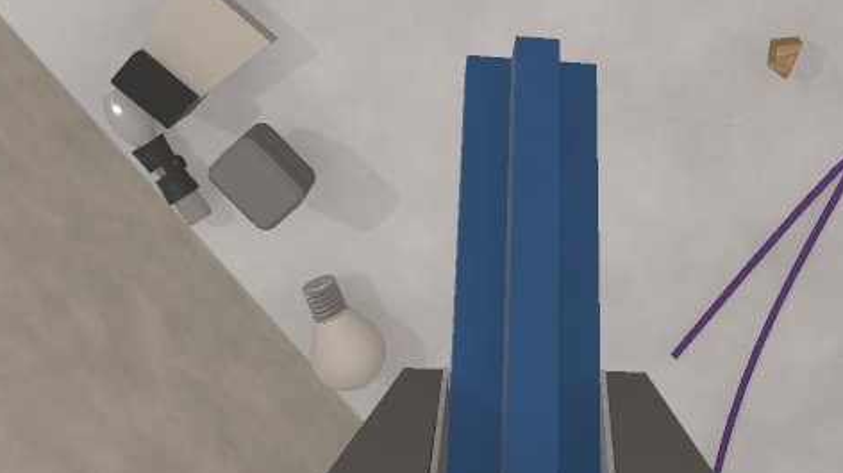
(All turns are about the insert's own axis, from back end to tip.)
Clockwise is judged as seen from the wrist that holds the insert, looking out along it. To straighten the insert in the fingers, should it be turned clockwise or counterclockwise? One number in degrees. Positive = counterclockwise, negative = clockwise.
6
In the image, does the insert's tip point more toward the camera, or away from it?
away
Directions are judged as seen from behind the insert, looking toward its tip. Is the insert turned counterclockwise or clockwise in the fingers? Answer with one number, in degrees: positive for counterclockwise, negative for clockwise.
-6
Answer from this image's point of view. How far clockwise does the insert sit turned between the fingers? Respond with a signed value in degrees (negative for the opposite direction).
6
